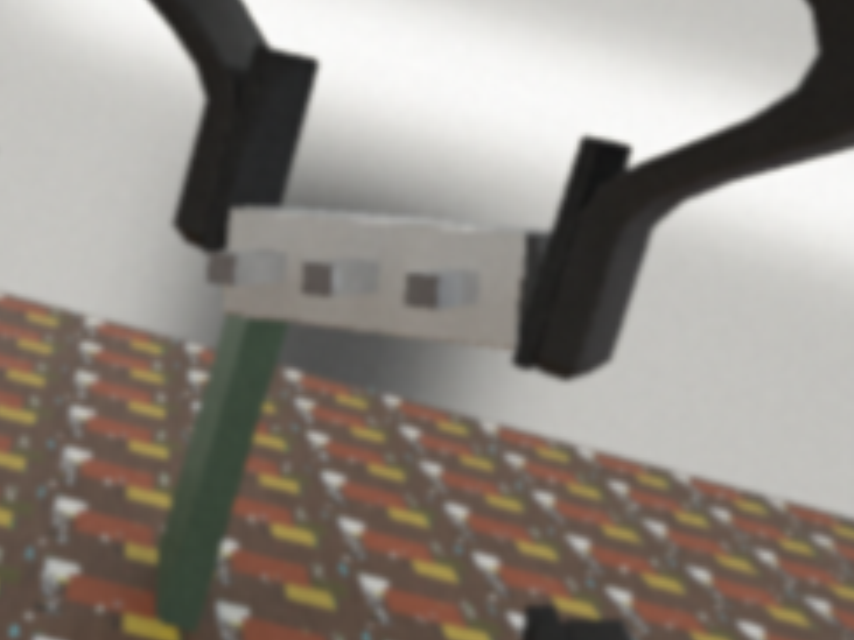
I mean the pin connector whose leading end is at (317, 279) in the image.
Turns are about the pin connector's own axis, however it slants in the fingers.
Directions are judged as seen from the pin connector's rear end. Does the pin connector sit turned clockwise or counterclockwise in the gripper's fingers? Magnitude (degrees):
12.6 deg clockwise
